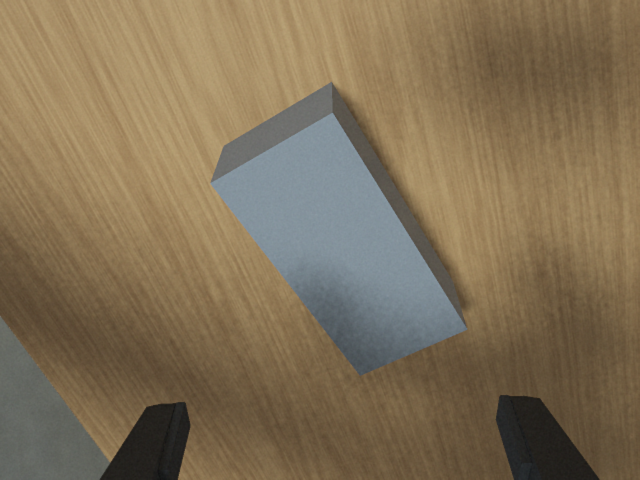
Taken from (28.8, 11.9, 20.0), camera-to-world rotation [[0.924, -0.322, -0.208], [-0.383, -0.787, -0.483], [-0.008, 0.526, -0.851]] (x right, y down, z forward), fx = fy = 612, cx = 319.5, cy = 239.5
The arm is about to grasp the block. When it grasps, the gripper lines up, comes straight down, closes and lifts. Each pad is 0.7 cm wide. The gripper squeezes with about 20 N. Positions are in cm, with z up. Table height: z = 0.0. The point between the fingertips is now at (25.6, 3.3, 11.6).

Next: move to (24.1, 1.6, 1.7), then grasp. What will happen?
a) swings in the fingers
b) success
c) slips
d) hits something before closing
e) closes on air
d
